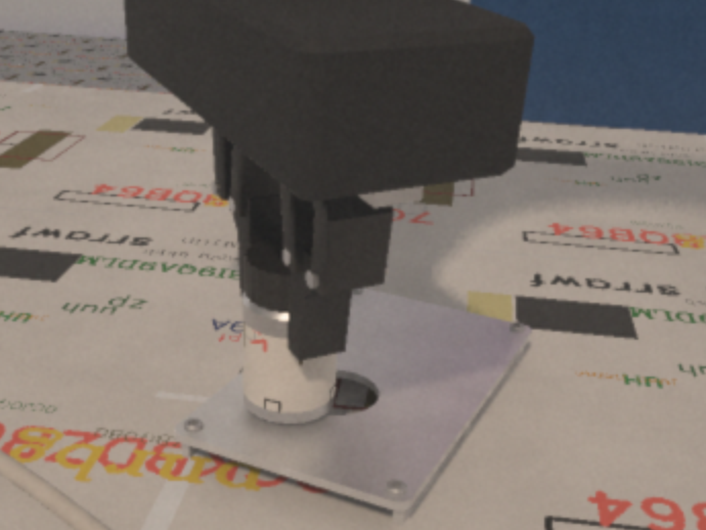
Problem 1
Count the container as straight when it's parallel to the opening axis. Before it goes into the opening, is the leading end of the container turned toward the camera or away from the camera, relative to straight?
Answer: away

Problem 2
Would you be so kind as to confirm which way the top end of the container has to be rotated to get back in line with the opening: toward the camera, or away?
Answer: Away

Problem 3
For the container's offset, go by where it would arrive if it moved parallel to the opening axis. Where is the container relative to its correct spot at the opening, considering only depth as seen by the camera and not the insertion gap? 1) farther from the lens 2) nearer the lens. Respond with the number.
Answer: 2

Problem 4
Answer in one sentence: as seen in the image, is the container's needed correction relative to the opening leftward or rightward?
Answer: Its needed correction is rightward.
